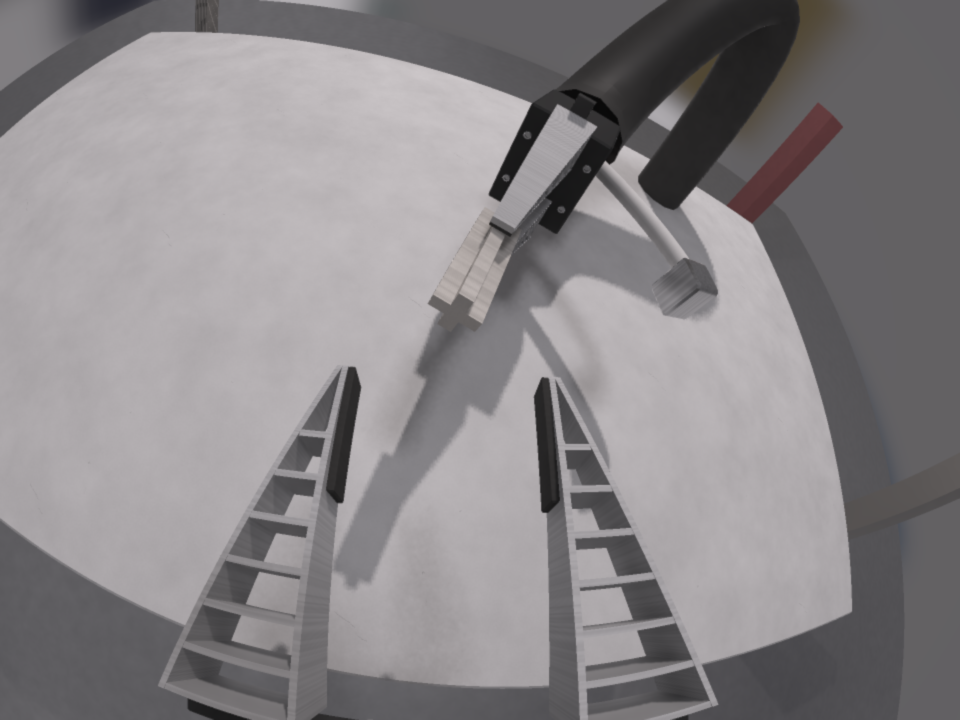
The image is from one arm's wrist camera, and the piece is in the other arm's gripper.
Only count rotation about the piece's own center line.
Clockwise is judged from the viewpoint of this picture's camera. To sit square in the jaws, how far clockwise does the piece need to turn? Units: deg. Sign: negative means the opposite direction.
-7

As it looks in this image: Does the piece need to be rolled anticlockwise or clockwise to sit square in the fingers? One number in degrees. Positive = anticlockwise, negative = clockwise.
+7

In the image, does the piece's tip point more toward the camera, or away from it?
Toward
